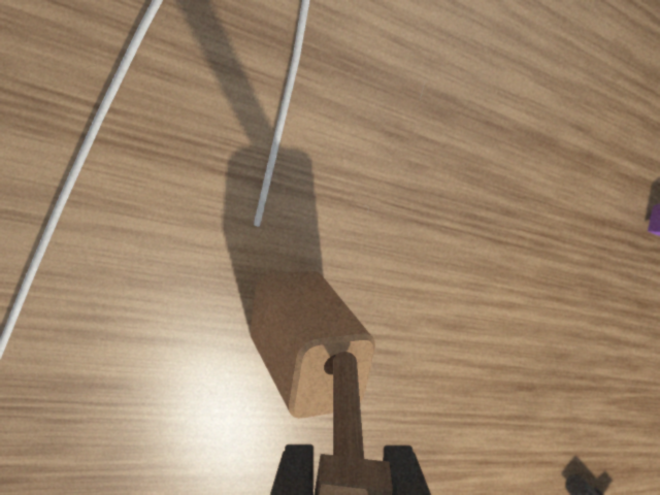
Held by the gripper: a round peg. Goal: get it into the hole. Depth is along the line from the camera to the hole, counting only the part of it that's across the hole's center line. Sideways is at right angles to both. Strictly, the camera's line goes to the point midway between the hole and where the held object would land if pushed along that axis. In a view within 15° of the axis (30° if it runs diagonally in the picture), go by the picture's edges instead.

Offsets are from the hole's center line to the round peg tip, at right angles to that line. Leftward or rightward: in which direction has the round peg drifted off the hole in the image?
Rightward

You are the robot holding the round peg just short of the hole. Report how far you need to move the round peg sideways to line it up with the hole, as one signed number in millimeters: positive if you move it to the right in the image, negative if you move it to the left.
-3.4 mm

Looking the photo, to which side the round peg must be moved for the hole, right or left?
Left

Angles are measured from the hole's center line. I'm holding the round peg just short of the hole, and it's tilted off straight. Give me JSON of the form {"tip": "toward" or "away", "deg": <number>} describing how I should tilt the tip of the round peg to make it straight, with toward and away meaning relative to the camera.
{"tip": "toward", "deg": 20.4}

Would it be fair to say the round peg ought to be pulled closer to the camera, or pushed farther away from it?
pushed

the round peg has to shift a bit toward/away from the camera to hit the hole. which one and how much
away, 1.1 mm

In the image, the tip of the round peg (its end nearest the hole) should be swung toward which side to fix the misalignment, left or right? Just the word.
left
